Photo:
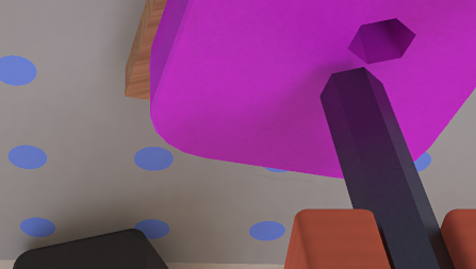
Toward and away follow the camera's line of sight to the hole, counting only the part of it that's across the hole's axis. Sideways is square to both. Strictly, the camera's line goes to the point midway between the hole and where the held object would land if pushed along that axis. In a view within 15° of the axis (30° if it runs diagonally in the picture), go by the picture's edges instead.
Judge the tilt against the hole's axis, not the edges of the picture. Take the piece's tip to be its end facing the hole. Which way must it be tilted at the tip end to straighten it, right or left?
right
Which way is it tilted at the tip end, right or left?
left
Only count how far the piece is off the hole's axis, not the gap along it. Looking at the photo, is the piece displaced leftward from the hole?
Yes
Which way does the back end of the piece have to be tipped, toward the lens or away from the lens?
Away from the lens
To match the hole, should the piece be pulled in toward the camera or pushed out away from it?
Pulled in
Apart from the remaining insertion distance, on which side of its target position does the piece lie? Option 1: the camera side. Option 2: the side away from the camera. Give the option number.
2
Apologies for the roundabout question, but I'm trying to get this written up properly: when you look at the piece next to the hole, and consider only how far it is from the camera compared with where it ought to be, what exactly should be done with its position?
Move it closer to the camera
